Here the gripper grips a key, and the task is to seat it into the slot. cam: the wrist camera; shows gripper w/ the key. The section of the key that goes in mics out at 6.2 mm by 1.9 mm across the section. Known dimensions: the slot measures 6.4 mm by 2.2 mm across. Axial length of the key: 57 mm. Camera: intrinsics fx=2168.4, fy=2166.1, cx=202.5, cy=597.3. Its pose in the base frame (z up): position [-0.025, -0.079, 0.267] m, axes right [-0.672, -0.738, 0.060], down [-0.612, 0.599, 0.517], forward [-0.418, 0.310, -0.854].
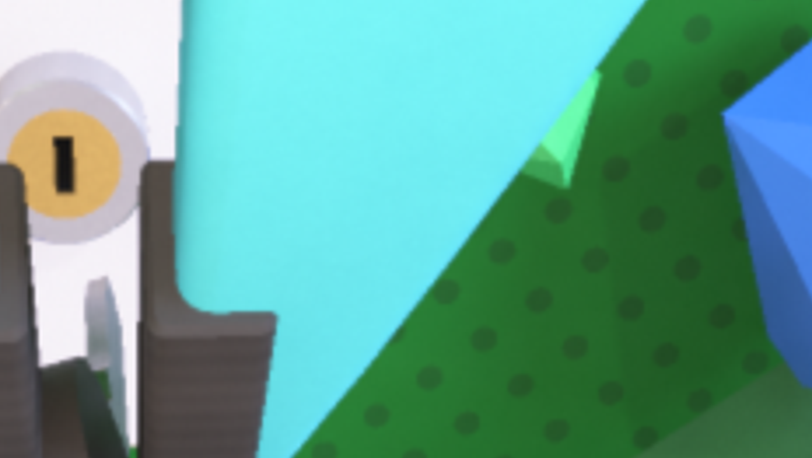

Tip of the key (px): (100, 287)
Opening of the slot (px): (64, 164)
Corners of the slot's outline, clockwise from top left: (52, 135), (73, 135), (75, 193), (55, 193)
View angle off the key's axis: 22°
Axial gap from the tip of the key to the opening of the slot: 43.3 mm
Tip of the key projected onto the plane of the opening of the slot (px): (92, 125)
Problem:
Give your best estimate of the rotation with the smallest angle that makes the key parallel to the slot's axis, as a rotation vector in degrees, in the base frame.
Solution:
[0, -1, 0]
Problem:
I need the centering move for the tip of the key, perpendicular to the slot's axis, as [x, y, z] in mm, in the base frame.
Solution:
[-1.1, 5.1, 0.0]
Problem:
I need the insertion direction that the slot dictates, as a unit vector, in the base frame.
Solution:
[0.00, 0.00, -1.00]
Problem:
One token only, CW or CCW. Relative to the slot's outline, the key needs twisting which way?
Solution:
CW
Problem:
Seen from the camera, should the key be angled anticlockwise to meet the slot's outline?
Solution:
No
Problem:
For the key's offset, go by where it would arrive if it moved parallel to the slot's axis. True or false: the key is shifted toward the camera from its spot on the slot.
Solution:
True
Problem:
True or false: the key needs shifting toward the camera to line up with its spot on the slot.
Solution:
False
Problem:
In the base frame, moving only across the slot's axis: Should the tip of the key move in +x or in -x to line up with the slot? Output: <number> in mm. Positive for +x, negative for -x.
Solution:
-1.1
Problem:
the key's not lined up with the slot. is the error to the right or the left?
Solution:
to the right
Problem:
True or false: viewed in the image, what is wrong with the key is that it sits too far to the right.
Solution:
True
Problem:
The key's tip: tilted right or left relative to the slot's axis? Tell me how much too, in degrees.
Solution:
0°
